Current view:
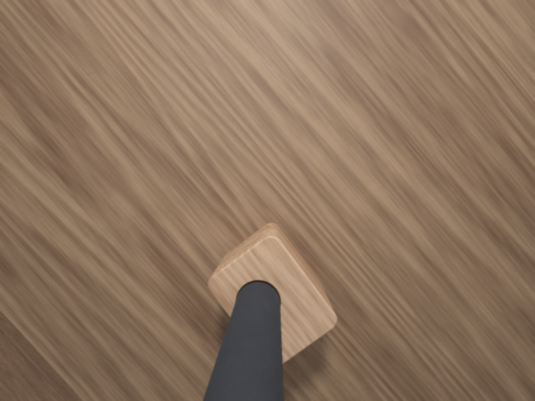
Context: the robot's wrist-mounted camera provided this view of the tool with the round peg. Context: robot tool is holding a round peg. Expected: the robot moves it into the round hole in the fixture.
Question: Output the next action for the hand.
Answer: It's lined up and straight, so slide it straight in.
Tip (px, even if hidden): [258, 302]
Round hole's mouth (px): [258, 302]
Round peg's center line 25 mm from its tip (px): [256, 318]
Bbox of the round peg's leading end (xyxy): [238, 283, 277, 321]
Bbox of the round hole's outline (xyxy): [235, 279, 281, 324]
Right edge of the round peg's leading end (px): [277, 305]
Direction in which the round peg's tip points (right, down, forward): [0.03, -0.06, 1.00]
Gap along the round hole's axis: 0.3 mm
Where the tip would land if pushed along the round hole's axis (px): [258, 302]
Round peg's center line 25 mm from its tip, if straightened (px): [256, 318]
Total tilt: 0°
